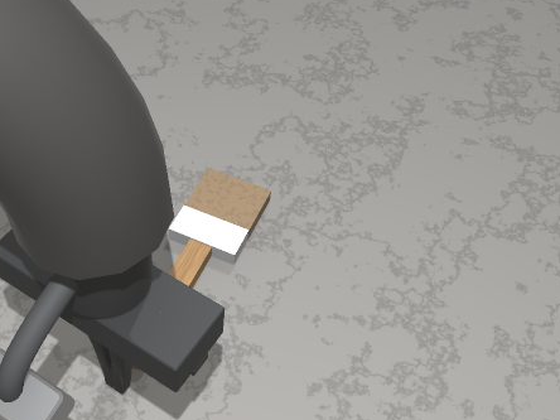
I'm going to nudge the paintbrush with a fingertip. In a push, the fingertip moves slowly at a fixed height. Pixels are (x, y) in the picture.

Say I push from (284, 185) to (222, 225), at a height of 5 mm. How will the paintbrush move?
It slides along with almost no turn.
